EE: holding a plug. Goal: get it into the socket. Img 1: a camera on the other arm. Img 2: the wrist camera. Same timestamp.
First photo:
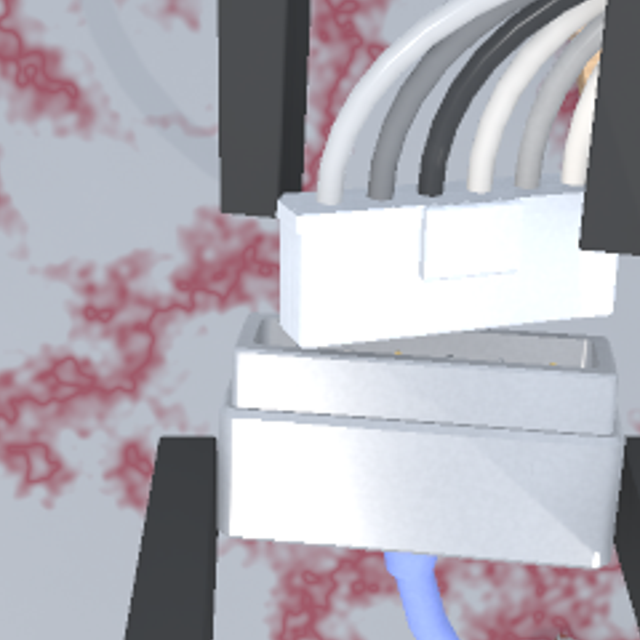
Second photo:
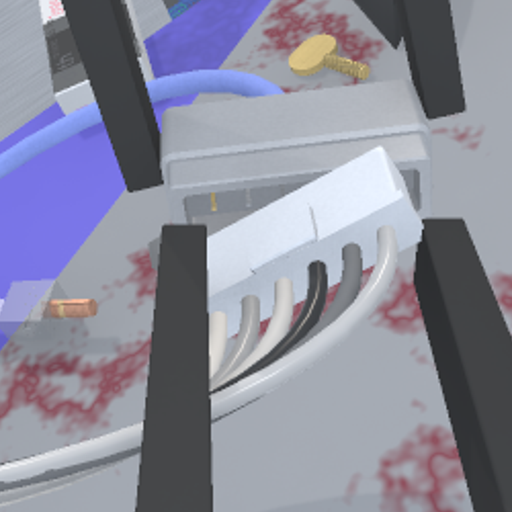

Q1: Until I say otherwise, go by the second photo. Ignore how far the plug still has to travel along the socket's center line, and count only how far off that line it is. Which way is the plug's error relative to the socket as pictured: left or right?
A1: Left
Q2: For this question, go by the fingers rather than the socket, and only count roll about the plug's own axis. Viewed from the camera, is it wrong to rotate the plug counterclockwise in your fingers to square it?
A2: Yes
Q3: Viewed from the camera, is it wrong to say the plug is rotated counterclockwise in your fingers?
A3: No
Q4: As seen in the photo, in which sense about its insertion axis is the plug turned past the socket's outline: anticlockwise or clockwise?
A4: anticlockwise
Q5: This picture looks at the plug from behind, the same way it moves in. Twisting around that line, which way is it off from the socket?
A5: Counterclockwise.
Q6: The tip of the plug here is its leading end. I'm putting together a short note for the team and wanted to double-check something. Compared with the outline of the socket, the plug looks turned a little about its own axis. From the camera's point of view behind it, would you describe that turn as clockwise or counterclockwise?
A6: Counterclockwise
